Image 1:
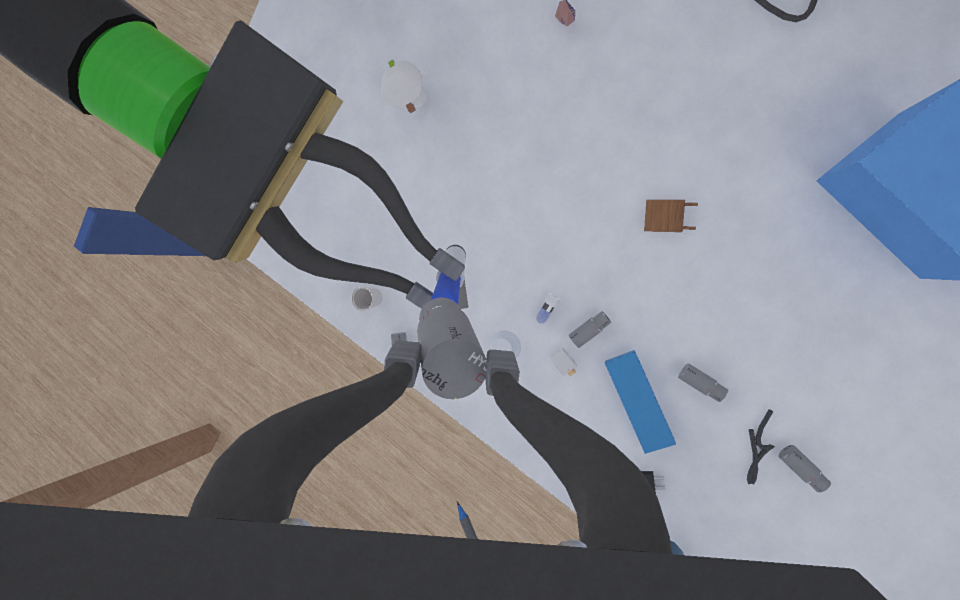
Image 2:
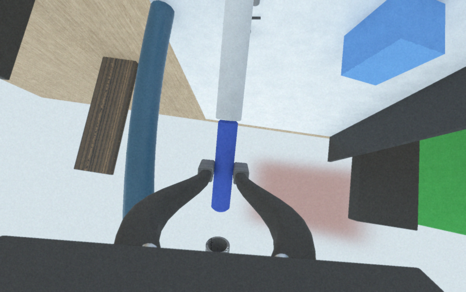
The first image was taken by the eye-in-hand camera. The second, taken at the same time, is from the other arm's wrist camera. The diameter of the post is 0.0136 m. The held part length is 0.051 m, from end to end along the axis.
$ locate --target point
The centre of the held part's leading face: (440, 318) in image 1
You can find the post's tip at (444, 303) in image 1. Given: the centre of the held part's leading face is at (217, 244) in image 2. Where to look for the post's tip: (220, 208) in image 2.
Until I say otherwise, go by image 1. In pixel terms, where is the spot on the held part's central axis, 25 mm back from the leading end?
(446, 340)

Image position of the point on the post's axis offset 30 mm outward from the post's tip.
(440, 319)

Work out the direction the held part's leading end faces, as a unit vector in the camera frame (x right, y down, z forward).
[-0.17, -0.30, 0.94]

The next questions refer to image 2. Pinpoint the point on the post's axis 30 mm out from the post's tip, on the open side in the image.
(216, 245)

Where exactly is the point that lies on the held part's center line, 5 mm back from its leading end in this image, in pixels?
(217, 249)

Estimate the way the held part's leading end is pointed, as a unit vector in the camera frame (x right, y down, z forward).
[0.06, -0.93, -0.36]

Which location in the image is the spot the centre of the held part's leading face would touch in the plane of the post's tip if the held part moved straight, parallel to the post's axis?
(221, 209)

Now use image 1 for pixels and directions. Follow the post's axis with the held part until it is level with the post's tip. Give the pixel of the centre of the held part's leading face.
(444, 301)

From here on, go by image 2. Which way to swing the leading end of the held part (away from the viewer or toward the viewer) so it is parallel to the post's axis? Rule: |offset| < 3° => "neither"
away

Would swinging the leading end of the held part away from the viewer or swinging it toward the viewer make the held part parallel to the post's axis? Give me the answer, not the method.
away

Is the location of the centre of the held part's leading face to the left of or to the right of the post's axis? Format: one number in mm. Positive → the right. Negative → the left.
+0.6

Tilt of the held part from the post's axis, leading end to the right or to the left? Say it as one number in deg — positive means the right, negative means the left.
-2

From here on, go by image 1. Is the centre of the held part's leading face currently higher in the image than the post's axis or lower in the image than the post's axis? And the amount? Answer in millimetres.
higher, 0.7 mm

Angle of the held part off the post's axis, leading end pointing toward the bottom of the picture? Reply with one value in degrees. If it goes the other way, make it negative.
-4

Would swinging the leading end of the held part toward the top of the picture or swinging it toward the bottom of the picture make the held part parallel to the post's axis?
down
